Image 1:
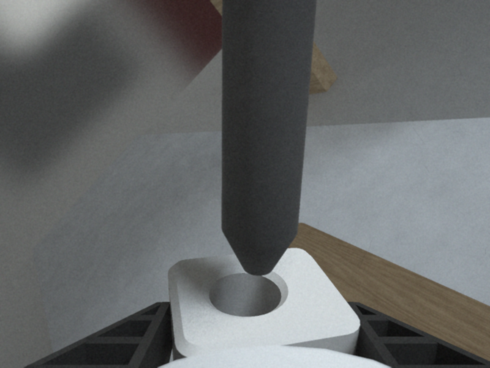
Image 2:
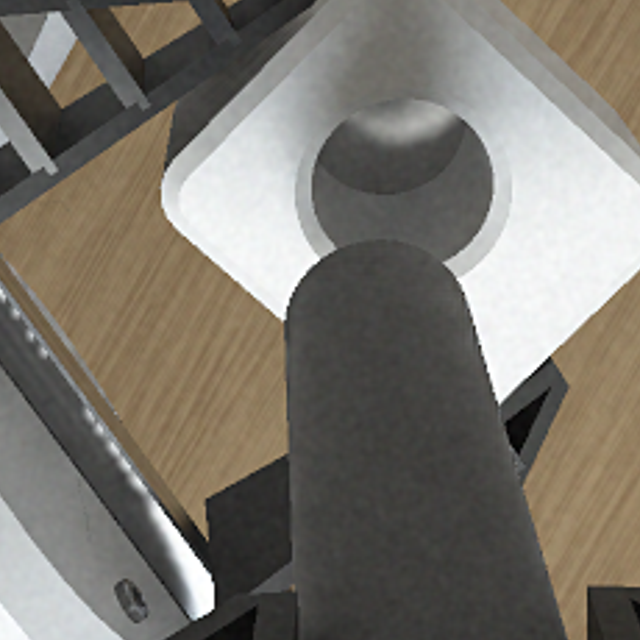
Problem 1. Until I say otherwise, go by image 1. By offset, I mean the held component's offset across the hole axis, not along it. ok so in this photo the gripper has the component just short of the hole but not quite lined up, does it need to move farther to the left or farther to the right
farther to the left
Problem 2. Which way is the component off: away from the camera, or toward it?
toward
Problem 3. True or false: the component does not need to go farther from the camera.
False
